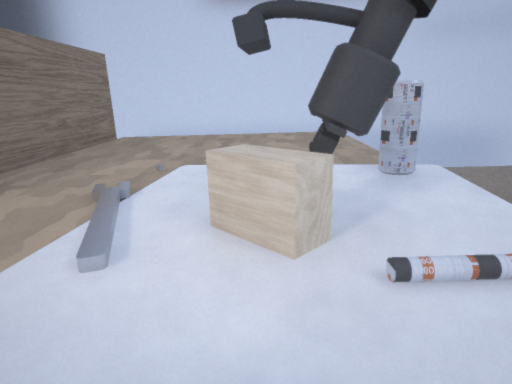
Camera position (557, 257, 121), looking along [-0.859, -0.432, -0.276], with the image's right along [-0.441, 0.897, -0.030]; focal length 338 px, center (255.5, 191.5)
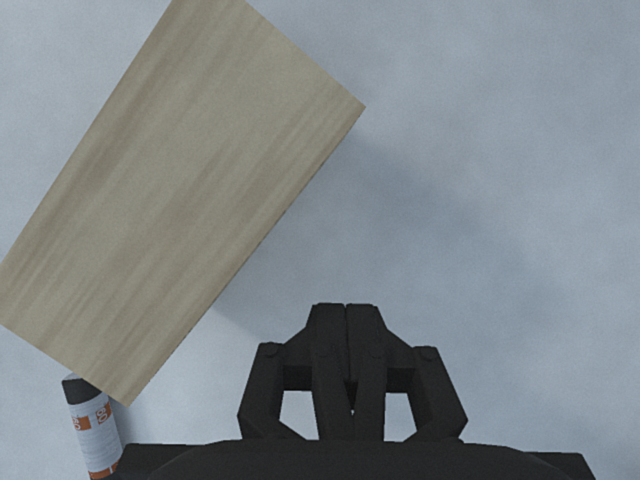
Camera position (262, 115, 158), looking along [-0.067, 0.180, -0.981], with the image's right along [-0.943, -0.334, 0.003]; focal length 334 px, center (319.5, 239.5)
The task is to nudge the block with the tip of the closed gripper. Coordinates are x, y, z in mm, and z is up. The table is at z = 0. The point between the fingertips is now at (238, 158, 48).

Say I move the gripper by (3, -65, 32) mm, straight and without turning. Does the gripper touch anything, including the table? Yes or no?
No

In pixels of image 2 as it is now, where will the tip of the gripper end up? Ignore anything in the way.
(442, 118)
